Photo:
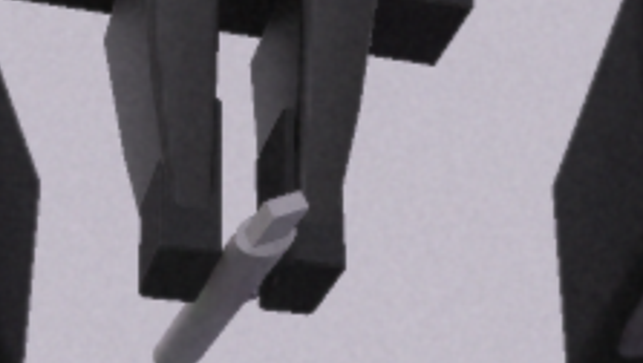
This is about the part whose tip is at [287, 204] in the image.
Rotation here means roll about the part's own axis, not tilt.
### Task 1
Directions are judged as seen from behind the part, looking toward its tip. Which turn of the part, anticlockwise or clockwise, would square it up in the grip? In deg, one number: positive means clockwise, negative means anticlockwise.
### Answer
-27
